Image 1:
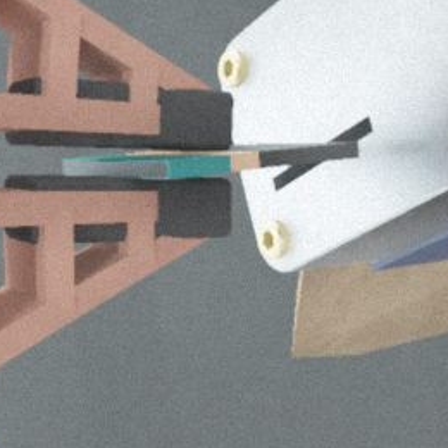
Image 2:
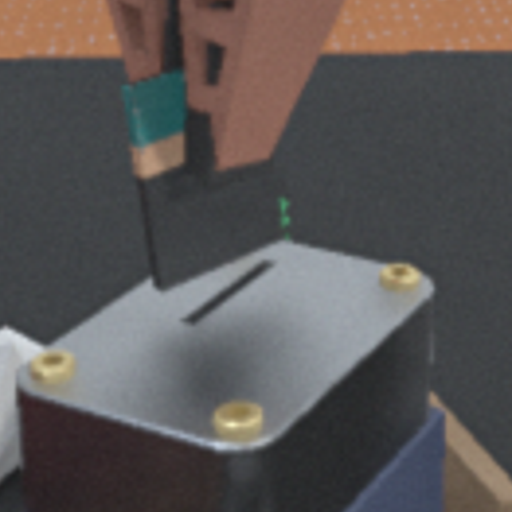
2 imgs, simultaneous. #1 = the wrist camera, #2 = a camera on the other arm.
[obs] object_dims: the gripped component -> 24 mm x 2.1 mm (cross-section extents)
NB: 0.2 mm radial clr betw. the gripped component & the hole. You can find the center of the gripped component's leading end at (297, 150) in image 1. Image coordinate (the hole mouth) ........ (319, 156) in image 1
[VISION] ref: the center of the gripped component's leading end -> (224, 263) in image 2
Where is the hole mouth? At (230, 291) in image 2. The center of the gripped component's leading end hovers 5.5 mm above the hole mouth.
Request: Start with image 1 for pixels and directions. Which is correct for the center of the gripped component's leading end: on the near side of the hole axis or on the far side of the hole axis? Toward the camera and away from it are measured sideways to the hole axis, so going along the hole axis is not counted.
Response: near side
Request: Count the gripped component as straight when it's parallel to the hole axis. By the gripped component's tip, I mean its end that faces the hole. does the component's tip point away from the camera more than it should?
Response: yes
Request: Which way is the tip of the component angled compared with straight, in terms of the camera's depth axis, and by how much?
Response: Away from the camera, 5°
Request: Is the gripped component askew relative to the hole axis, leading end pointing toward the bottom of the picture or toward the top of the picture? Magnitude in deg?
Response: up, 4°
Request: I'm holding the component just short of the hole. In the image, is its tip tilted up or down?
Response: Up
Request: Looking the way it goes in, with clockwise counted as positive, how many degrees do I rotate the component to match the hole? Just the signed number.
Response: -22
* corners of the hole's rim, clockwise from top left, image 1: (271, 178), (369, 114), (373, 131), (275, 193)
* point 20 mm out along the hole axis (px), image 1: (207, 157)
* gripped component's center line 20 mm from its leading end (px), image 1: (187, 160)
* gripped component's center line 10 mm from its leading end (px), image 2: (216, 202)
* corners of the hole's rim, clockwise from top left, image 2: (179, 321), (264, 259), (278, 262), (193, 325)
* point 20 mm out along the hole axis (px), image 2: (228, 168)
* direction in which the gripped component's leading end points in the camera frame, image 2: [0.09, 0.94, 0.34]
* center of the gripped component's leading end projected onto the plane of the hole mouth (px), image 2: (225, 296)
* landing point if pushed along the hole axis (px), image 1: (326, 150)
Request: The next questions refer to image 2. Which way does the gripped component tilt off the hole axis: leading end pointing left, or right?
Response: right
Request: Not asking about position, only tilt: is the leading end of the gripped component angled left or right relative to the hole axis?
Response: right
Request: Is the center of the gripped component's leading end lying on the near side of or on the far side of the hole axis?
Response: near side
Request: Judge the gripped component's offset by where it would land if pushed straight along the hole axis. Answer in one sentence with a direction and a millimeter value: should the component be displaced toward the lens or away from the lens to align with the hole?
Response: It should be displaced 1.7 mm away from the lens.
